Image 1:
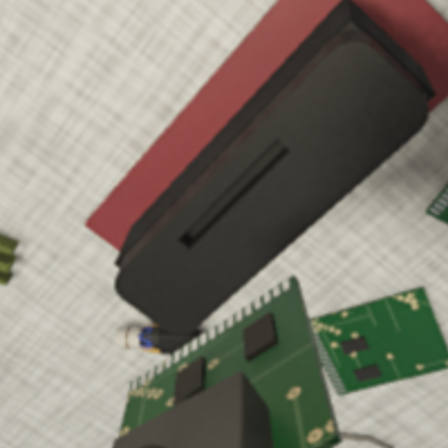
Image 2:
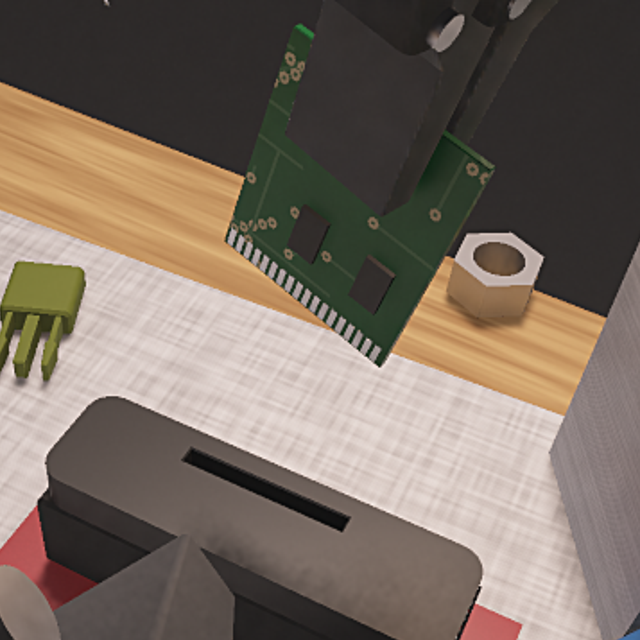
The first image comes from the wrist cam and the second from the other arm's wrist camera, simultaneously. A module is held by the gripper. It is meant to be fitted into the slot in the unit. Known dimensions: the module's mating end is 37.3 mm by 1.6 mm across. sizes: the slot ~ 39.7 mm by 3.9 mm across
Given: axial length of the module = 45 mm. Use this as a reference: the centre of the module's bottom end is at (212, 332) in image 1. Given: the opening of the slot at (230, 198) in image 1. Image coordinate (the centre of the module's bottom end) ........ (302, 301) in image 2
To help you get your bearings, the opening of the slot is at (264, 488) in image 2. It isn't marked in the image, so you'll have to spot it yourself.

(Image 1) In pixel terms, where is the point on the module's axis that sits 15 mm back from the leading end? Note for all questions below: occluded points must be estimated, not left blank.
(211, 377)
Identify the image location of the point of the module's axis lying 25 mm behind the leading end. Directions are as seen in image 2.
(348, 196)
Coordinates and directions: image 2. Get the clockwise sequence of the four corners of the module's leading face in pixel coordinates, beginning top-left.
(224, 241), (229, 238), (384, 364), (379, 368)
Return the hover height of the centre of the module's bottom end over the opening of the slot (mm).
57.5 mm
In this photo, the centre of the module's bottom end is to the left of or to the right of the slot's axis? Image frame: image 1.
right
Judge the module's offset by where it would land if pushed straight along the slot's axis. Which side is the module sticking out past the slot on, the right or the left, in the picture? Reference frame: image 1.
right
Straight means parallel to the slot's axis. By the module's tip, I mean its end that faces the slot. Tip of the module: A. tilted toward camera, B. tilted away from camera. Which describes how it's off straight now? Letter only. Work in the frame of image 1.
B
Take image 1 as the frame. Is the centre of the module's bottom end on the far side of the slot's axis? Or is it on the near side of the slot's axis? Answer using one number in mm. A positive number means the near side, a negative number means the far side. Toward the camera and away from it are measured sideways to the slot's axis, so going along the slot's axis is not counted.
3.1
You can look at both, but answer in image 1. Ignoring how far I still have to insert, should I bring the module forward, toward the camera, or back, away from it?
I should bring it back.
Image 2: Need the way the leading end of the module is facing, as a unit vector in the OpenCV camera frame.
[-0.24, 0.56, 0.79]
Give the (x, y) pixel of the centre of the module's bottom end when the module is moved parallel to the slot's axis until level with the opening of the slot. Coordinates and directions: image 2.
(278, 495)
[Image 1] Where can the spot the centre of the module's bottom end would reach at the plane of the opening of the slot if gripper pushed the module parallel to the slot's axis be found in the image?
(240, 189)
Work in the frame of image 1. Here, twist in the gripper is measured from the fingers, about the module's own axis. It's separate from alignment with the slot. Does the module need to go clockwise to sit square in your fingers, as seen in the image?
Yes
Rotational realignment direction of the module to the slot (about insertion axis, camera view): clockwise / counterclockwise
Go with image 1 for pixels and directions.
counterclockwise
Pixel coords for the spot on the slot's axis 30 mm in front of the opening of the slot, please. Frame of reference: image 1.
(216, 261)
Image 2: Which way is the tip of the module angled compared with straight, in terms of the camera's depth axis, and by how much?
Away from the camera, 3°
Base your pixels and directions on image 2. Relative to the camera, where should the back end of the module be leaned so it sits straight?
Away from the camera
